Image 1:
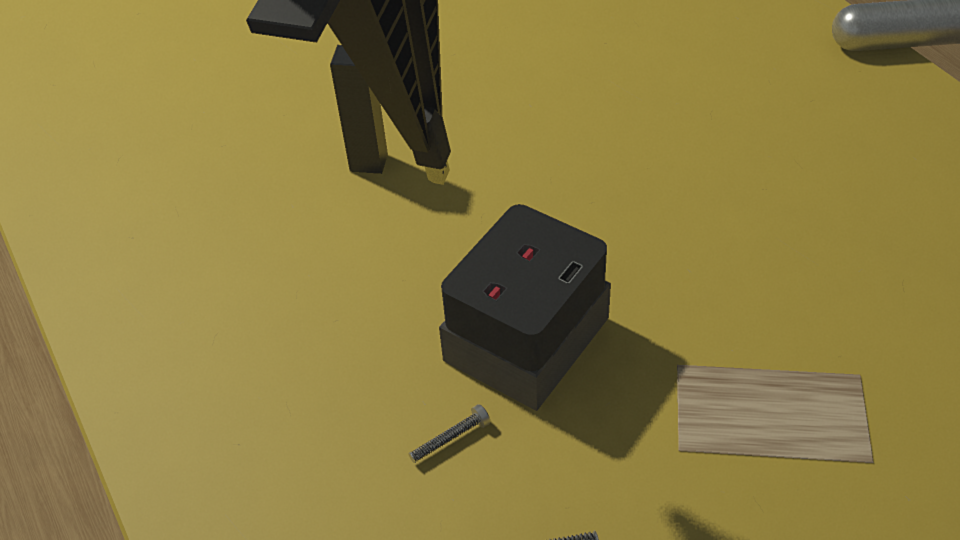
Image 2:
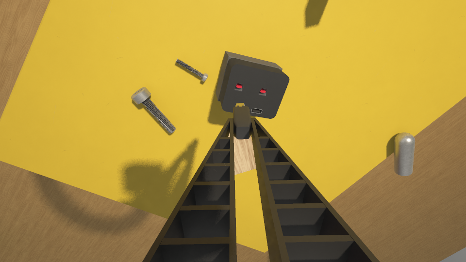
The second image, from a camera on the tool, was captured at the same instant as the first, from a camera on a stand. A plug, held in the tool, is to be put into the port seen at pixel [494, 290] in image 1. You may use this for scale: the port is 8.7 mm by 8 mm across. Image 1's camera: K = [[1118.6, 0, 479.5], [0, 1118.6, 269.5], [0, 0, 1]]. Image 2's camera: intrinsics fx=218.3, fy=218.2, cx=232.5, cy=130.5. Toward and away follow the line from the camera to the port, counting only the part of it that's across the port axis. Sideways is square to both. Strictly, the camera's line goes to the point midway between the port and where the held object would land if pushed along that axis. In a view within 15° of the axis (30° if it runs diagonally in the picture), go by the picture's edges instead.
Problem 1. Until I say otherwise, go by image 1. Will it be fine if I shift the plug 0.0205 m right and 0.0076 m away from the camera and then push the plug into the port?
Not yet. Tilt the plug's back end 6 deg right and 7 deg away from the camera, pivoting on its tip. Turn it 15 deg clockwise, as seen from its back end. Then make that move, and push it straight in.
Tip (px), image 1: (438, 176)
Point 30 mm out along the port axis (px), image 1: (491, 248)
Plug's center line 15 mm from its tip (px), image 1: (432, 153)
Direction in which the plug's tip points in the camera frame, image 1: [0.14, 0.55, 0.82]
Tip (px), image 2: (240, 107)
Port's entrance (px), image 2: (239, 87)
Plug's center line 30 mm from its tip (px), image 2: (242, 126)
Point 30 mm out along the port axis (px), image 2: (244, 97)
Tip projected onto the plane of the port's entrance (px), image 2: (225, 74)
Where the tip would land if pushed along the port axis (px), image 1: (452, 306)
